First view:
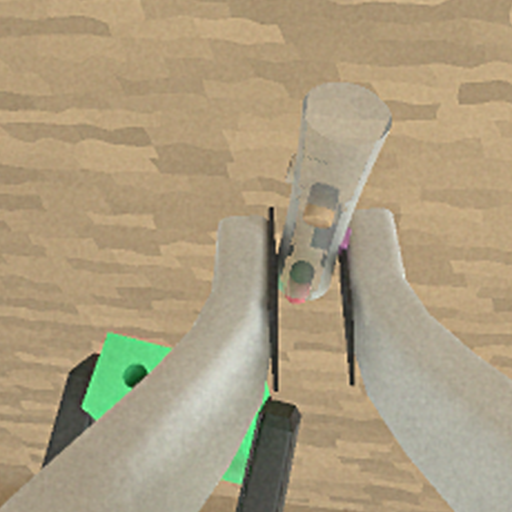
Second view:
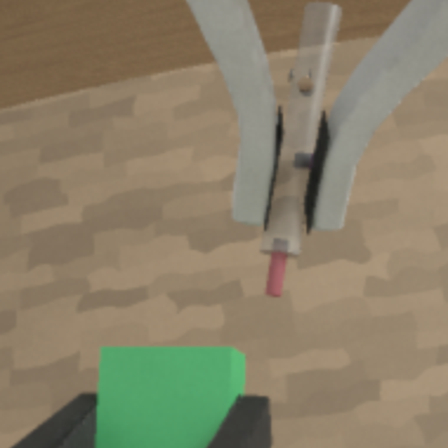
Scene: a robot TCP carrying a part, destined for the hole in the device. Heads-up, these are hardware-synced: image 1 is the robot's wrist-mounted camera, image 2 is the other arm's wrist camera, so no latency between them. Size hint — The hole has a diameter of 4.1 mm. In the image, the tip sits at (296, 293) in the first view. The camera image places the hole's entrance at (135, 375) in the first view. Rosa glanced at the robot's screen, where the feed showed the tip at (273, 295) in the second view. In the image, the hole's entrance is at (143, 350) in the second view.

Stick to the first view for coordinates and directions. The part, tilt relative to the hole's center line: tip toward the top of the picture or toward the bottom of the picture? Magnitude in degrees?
1° up

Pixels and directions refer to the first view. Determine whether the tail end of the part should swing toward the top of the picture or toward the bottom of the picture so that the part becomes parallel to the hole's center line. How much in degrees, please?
1° up

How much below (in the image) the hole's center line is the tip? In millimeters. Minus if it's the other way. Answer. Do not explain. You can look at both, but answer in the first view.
-9.9

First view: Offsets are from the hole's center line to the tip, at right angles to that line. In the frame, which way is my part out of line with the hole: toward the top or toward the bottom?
top
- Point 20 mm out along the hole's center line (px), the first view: (113, 347)
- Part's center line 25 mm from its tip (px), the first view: (309, 246)
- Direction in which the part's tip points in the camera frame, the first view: [-0.12, 0.40, 0.91]
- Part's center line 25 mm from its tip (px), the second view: (290, 185)
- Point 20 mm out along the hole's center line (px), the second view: (150, 254)
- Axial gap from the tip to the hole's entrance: 14.6 mm
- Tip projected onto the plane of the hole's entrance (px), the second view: (269, 362)
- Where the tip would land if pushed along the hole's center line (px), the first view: (298, 317)

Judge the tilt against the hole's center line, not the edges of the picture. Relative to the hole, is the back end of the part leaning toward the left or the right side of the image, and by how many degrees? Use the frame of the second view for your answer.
Toward the right side, 5 degrees

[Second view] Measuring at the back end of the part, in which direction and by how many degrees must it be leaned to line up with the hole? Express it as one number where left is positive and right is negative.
+5°
